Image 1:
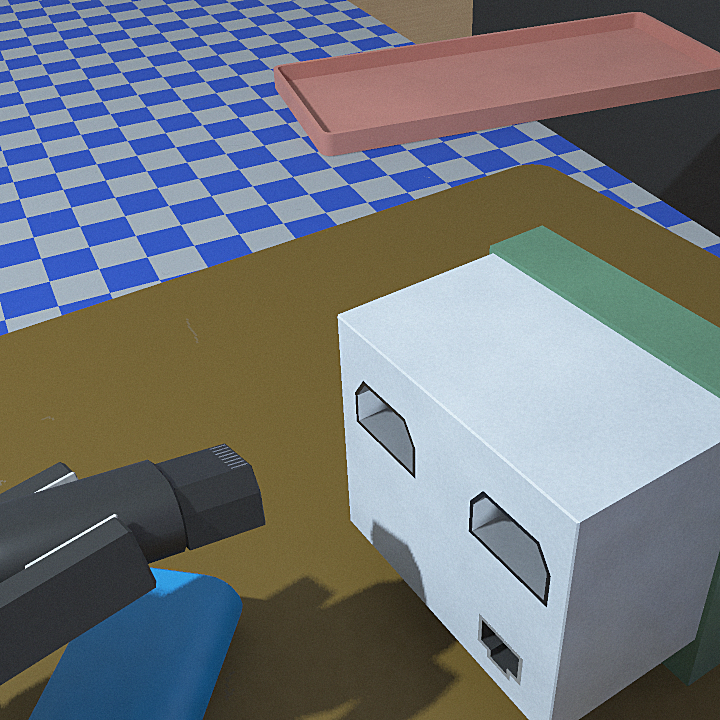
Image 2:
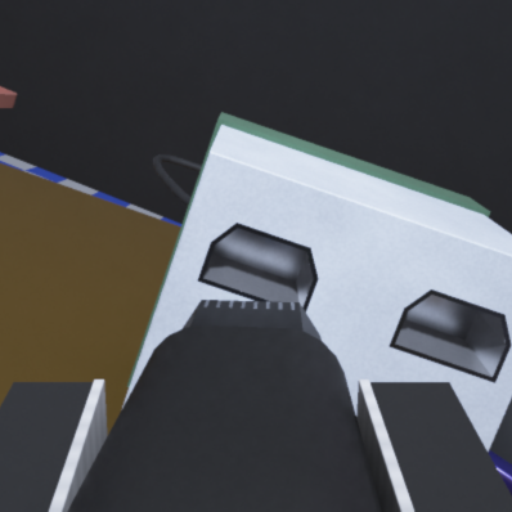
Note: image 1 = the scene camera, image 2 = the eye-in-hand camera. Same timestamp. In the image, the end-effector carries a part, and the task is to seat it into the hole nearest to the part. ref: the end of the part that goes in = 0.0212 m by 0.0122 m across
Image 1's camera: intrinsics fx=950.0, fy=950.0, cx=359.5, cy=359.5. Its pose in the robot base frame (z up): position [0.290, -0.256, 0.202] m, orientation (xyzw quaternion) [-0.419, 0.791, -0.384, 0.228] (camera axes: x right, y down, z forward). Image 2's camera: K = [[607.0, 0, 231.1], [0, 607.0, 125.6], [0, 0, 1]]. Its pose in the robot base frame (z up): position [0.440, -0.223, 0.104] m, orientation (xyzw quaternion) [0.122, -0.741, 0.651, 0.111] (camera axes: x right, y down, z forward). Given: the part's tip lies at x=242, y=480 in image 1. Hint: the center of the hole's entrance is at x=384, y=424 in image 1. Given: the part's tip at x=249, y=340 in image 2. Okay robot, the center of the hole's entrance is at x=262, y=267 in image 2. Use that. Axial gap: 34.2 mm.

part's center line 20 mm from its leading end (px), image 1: x=150, y=509
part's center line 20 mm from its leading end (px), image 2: x=242, y=401

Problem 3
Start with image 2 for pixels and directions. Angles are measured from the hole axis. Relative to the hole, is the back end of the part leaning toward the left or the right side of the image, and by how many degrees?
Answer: Toward the left side, 2 degrees

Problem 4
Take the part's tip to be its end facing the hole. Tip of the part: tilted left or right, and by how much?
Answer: Right by 2°
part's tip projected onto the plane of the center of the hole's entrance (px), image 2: x=250, y=262
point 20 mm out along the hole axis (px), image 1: x=307, y=460

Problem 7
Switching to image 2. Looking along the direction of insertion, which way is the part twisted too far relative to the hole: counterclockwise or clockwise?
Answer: counterclockwise

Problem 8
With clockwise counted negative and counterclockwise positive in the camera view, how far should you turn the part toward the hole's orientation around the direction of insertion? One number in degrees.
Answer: -19°
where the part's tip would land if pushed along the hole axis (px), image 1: x=377, y=418

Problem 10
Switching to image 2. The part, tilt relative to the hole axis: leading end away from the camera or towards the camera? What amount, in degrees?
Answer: 7 degrees away

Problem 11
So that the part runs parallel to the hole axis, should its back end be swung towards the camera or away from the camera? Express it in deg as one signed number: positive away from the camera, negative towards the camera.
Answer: 7

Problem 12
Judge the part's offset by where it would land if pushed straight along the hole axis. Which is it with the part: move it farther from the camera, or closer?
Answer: Move it farther from the camera, 1 mm.

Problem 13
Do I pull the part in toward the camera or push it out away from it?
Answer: Push it out away from the camera, 1 mm.
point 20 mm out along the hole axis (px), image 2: x=263, y=307

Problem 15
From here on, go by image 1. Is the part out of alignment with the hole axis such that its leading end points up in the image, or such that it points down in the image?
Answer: down
